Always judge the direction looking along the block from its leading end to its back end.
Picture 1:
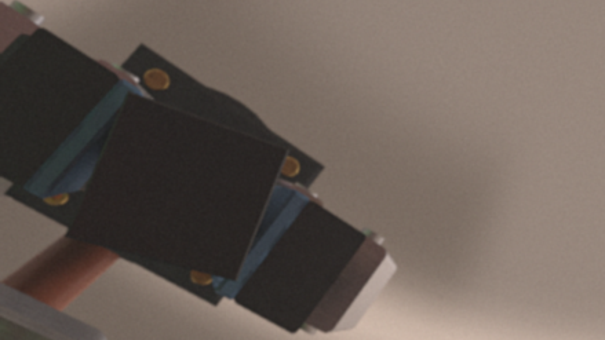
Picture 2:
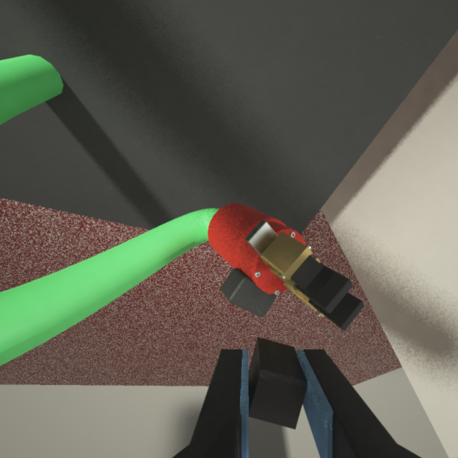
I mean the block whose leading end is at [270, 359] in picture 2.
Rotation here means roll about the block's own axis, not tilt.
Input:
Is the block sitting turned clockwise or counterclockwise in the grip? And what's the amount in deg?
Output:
Counterclockwise, 15°
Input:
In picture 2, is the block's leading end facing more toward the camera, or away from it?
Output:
Away
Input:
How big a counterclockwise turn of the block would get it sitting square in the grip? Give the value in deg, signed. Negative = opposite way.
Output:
-15
